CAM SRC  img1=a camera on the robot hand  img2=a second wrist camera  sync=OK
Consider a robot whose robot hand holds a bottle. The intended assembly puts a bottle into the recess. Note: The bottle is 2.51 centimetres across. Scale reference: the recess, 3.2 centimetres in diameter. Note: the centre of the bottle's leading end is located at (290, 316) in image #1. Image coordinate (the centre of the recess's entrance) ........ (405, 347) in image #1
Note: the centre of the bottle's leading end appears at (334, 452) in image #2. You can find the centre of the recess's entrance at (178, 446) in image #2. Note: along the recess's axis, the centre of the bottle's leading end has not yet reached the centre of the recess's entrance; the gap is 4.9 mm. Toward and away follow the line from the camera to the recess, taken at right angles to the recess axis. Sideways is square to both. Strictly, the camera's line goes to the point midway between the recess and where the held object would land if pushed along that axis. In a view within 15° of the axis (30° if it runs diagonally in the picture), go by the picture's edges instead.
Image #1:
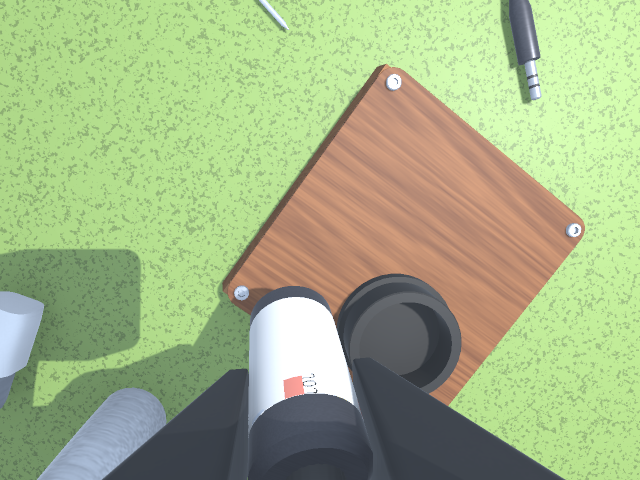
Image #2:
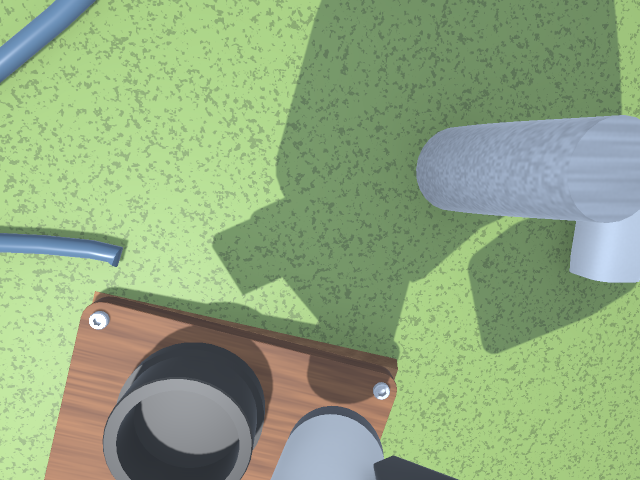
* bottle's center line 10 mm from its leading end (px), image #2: (332, 473)
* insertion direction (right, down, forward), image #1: [-0.08, -0.15, 0.98]
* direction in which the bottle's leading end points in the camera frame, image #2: [0.10, 0.09, 0.99]

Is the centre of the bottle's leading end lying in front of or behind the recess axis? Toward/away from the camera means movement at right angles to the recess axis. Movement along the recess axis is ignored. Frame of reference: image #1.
in front

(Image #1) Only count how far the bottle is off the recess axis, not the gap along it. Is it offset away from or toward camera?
Toward
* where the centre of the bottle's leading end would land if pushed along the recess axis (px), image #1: (290, 311)

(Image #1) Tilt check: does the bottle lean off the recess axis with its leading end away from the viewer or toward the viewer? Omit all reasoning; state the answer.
toward

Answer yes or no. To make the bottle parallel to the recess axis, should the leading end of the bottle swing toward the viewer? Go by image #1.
no
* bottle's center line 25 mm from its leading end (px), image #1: (298, 375)
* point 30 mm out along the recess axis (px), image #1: (440, 396)
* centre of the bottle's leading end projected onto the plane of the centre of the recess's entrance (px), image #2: (332, 440)
